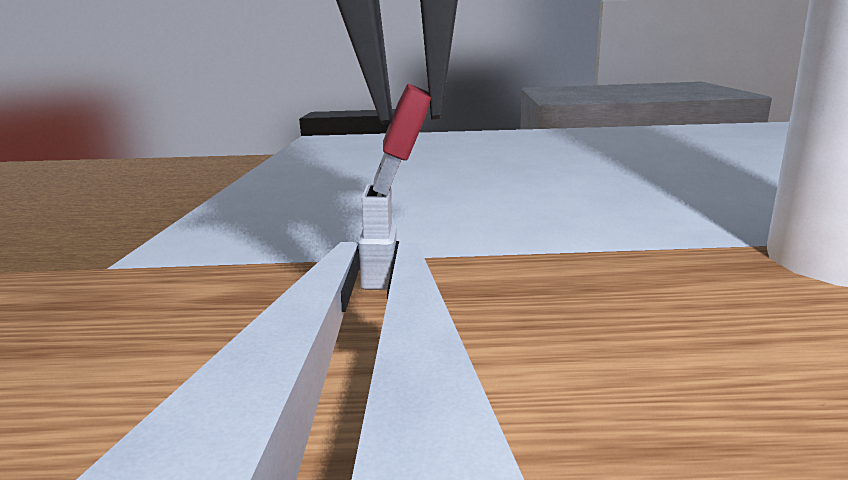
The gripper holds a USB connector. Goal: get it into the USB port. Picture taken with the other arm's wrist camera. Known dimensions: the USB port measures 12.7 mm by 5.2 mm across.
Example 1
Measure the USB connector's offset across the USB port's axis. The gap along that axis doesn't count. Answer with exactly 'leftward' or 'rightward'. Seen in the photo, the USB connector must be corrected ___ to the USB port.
leftward

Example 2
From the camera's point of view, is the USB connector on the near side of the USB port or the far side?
The near side.

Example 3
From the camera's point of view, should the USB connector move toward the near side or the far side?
Toward the far side.

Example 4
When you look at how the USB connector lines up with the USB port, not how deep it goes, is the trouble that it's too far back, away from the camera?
No

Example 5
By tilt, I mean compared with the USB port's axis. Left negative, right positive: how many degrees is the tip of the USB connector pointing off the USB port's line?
-23°

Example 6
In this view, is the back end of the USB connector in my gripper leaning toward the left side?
No

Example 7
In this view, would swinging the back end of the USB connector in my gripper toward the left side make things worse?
No
